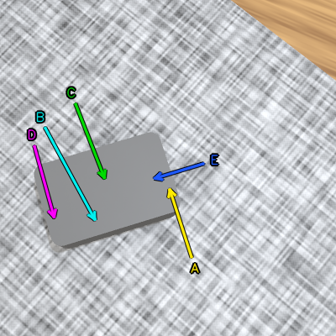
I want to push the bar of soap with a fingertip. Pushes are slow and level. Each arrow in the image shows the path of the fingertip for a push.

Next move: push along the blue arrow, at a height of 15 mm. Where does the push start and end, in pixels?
From (203, 163) to (154, 178)

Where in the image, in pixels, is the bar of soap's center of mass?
(108, 191)

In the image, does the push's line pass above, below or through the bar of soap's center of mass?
Through it

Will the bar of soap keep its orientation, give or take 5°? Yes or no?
Yes
